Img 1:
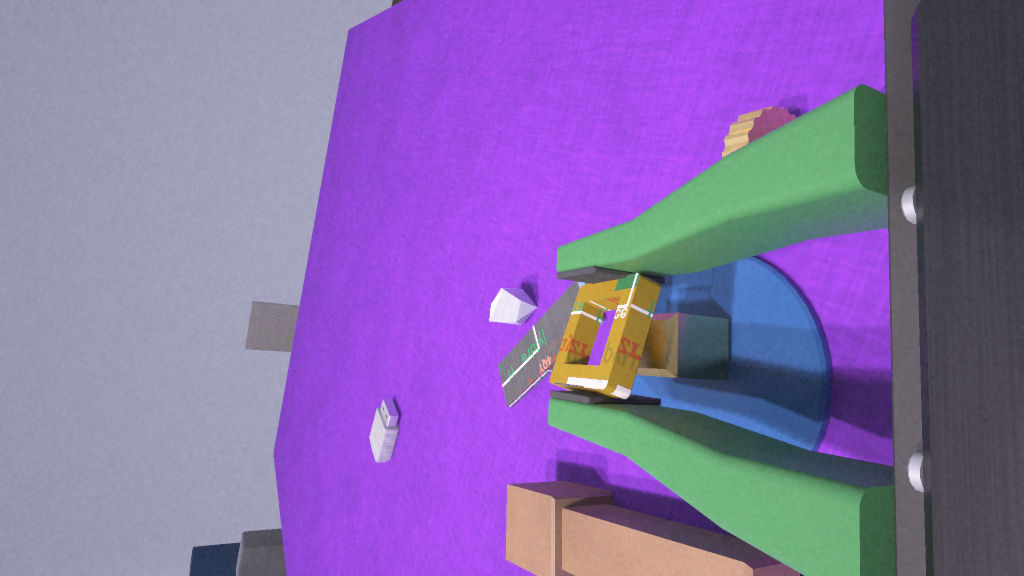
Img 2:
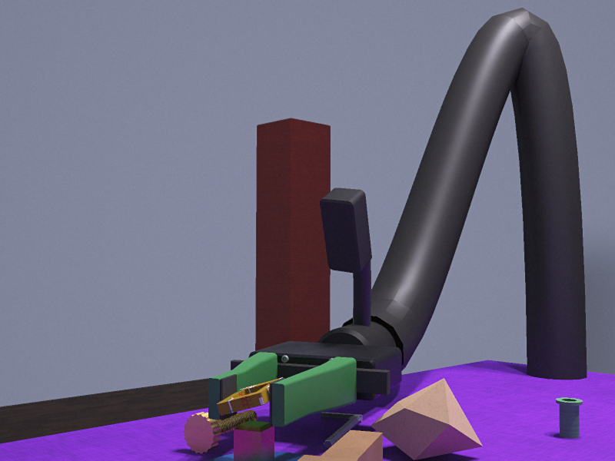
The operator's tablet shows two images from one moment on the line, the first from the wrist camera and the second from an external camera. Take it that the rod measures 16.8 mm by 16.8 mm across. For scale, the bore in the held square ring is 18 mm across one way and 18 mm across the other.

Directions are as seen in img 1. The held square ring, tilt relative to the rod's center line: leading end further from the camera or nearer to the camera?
Nearer
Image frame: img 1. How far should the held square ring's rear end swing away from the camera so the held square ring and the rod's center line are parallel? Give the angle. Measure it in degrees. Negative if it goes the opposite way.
-9
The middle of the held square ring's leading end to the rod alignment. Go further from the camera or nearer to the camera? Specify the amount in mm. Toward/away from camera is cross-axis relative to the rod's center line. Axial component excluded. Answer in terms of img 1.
0.5 mm nearer
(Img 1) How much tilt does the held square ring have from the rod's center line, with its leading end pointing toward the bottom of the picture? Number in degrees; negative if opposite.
17
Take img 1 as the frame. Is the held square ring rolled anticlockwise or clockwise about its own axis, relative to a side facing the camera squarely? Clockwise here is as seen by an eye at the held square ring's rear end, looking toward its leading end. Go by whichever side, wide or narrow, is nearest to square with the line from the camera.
Anticlockwise
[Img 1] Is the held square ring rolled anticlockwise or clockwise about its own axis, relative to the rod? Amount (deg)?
1° clockwise
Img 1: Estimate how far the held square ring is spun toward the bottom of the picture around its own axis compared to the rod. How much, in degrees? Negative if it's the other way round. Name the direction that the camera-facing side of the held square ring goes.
1
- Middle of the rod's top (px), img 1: (648, 344)
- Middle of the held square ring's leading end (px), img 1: (612, 341)
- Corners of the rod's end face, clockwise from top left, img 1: (633, 321), (666, 319), (665, 369), (631, 367)
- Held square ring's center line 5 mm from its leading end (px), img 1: (597, 333)
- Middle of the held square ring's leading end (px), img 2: (254, 402)
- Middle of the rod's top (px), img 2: (254, 423)
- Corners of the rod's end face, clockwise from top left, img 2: (238, 425), (249, 420), (269, 422), (259, 427)
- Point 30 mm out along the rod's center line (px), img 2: (254, 369)
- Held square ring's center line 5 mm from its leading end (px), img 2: (251, 393)
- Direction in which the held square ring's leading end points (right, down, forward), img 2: [0.32, 0.95, -0.04]
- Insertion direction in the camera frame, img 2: [0.00, 1.00, -0.04]
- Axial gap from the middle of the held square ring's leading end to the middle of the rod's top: 12.0 mm
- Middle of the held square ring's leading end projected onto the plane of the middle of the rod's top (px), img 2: (254, 423)
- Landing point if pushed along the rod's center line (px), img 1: (647, 344)
